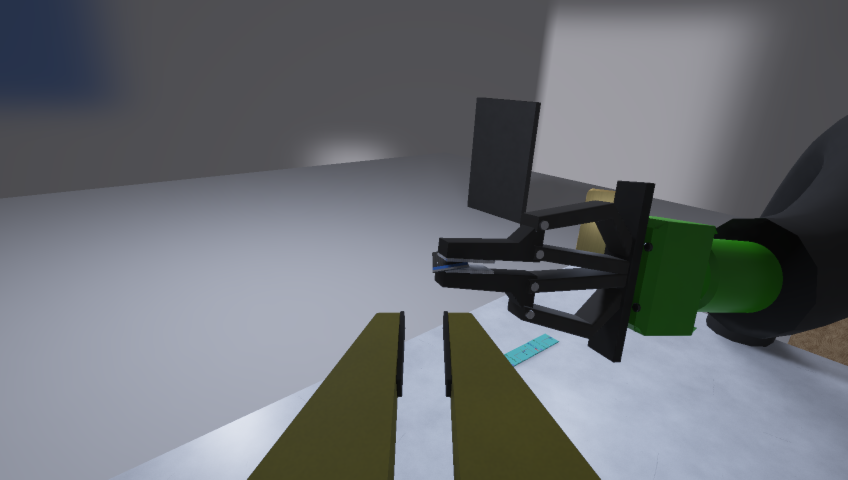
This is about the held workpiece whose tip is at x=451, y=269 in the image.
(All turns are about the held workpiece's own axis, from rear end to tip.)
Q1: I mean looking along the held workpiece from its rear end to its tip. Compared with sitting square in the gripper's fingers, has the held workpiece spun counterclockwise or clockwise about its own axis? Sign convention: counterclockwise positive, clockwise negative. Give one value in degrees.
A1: -16
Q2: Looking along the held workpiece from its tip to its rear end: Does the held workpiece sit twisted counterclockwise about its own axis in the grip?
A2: Yes
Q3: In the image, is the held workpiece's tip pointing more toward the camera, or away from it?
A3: Toward
